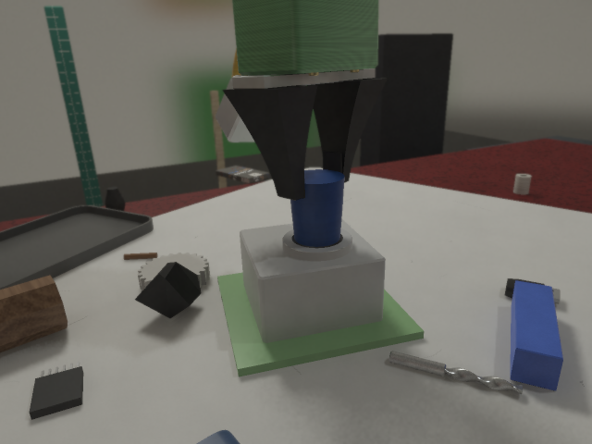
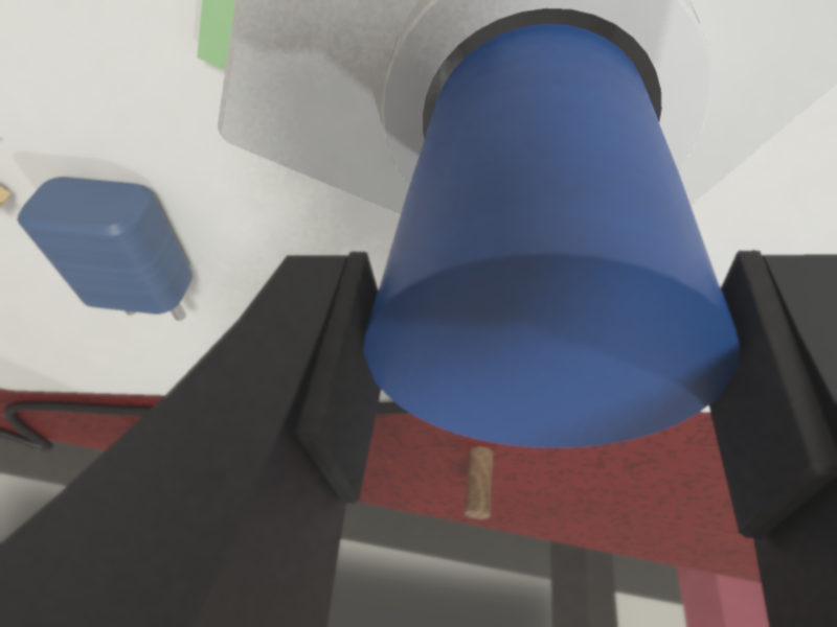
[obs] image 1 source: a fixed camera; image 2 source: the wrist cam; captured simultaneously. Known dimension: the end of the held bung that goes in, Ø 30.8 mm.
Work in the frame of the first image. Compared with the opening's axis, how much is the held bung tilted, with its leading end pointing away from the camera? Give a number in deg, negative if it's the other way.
0.2

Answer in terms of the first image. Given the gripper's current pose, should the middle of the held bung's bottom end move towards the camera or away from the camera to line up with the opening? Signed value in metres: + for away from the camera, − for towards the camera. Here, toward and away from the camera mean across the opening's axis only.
0.0000
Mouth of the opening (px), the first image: (317, 237)
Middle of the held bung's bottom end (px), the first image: (317, 237)
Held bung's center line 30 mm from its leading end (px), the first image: (316, 190)
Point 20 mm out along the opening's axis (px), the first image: (316, 206)
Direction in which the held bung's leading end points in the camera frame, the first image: [0.03, 0.93, 0.36]
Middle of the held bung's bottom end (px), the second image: (535, 130)
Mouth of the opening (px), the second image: (536, 130)
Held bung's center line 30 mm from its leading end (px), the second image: (537, 303)
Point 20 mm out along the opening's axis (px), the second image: (537, 233)
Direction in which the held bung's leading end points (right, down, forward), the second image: [0.13, -0.79, 0.60]
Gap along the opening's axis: 0.0002 m
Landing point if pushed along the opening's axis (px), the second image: (535, 129)
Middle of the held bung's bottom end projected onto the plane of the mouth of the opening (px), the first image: (317, 237)
